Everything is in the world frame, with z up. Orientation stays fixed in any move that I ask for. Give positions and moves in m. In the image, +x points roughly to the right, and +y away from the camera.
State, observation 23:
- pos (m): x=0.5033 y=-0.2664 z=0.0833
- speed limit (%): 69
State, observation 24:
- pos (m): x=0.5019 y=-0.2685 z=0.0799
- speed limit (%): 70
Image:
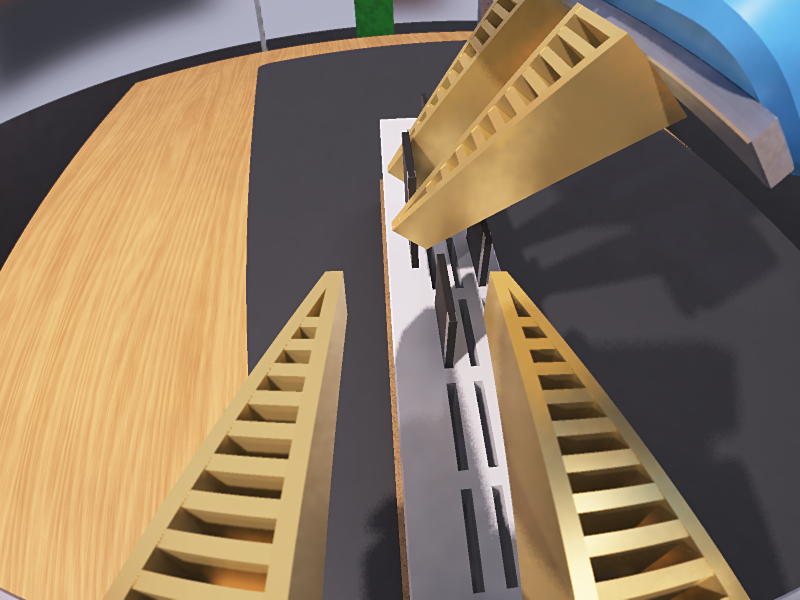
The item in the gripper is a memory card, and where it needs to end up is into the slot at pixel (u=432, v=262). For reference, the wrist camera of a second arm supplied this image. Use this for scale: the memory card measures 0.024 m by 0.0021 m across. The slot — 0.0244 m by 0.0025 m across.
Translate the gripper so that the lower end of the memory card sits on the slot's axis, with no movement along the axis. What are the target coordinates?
x=0.5082 y=-0.2669 z=0.0799
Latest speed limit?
70%
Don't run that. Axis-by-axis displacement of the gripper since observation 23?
x=-0.0014 y=-0.0021 z=-0.0034
